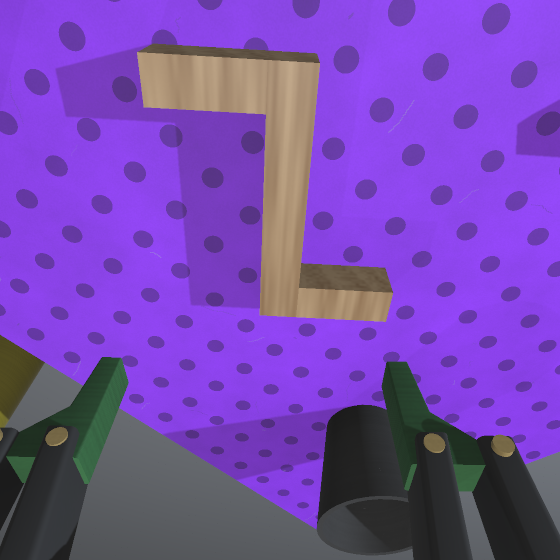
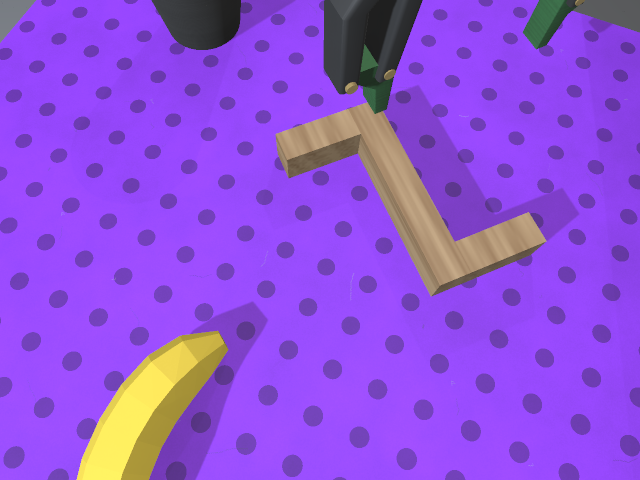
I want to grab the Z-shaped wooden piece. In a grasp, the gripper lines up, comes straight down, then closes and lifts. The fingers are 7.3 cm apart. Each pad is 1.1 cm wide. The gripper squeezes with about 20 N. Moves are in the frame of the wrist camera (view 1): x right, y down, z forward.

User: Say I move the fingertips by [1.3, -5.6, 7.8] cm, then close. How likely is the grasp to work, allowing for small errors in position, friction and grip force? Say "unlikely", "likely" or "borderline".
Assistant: borderline

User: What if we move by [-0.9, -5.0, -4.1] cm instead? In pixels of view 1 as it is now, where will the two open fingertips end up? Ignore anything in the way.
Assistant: [3, 151] and [387, 154]

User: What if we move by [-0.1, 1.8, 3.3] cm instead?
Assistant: [154, 403] and [358, 406]

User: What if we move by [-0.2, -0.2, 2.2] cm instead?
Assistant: [143, 350] and [362, 353]

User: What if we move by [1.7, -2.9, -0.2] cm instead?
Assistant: [184, 269] and [447, 272]

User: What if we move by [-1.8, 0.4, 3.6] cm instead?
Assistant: [112, 361] and [311, 364]

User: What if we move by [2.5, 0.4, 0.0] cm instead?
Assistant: [212, 385] and [471, 389]
